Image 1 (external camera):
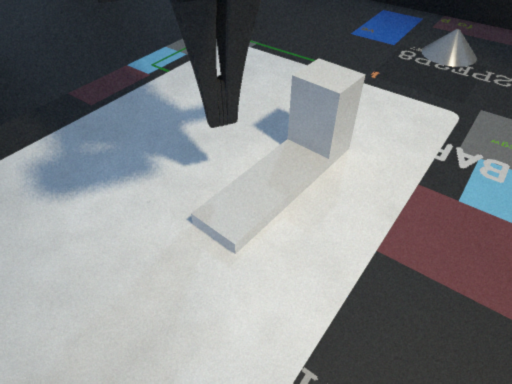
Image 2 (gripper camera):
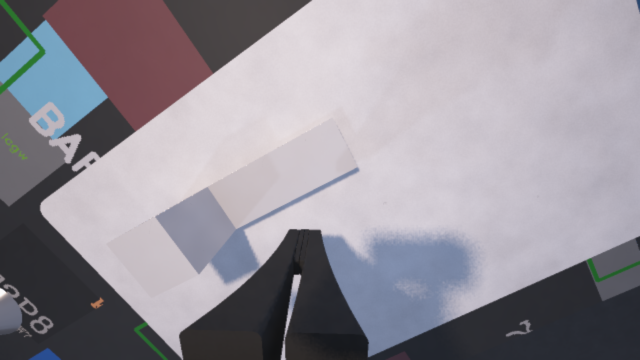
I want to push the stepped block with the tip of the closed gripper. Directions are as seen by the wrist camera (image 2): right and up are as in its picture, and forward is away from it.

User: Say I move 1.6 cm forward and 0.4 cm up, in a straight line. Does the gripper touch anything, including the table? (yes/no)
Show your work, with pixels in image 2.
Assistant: Path of the gripper's tip: (305, 234) to (307, 221)
Height above the table: 4.6 cm to 2.9 cm
Nothing is in the way.
Answer: no

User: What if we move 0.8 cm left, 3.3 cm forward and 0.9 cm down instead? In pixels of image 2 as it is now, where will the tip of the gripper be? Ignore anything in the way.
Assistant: (296, 235)

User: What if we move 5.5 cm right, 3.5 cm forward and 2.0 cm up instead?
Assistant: (389, 193)
